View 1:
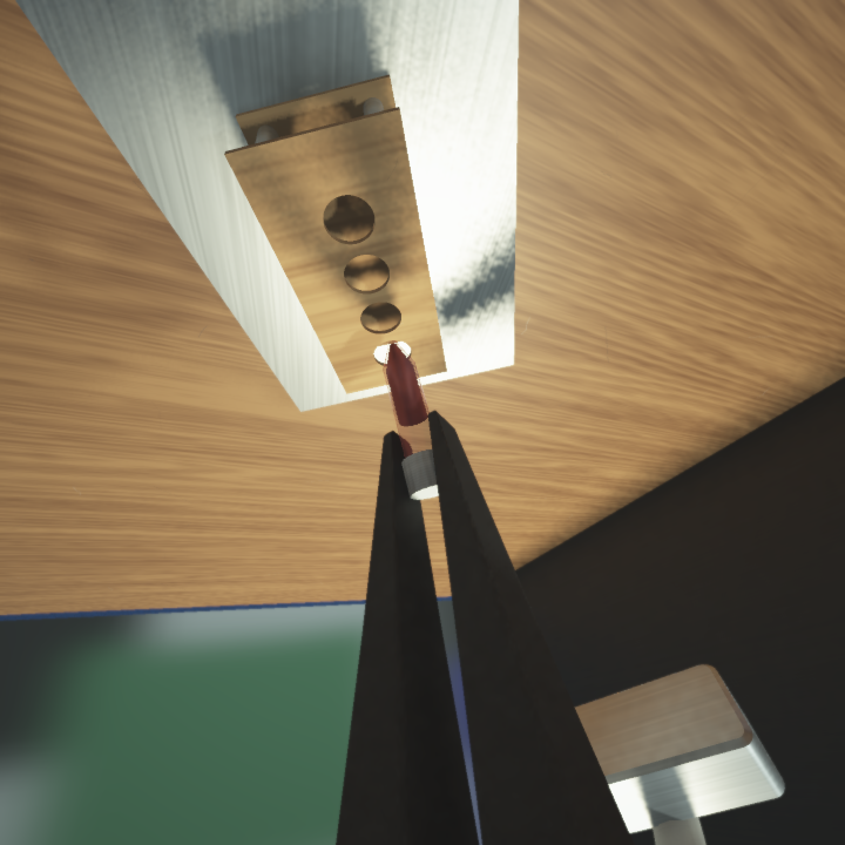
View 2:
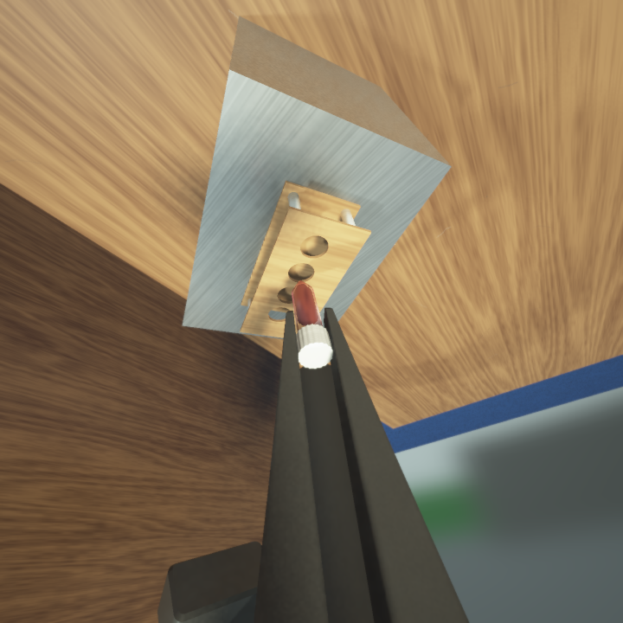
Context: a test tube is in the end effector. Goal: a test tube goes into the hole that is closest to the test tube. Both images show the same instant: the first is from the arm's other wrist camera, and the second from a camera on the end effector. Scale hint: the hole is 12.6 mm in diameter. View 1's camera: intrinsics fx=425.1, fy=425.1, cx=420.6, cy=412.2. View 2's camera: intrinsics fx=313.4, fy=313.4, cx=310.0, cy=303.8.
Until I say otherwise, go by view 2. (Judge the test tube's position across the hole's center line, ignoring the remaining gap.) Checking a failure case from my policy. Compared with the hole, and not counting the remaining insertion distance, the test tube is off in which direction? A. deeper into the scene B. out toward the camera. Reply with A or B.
B

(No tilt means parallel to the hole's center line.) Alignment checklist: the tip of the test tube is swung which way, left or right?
left

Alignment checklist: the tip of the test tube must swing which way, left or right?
right

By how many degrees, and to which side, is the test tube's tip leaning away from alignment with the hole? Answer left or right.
2 degrees, left

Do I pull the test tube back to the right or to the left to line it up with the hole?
right

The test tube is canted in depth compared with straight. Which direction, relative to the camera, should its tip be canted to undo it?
Toward the camera

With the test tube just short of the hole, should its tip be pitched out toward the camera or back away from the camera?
Out toward the camera
